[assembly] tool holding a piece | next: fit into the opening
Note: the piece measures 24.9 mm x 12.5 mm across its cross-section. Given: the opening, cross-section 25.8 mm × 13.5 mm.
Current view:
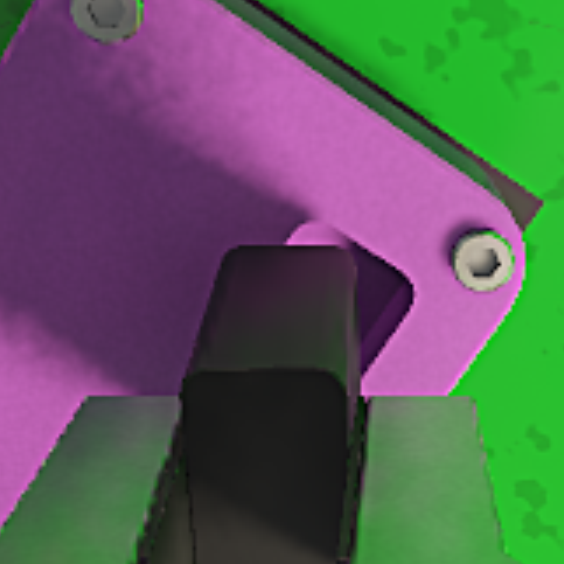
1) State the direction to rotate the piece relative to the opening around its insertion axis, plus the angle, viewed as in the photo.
clockwise, 35°
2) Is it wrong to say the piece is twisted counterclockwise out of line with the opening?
No
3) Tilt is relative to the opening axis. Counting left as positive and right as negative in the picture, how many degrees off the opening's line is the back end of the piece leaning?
3°
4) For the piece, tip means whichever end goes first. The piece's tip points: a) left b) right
b
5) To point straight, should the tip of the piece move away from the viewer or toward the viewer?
away
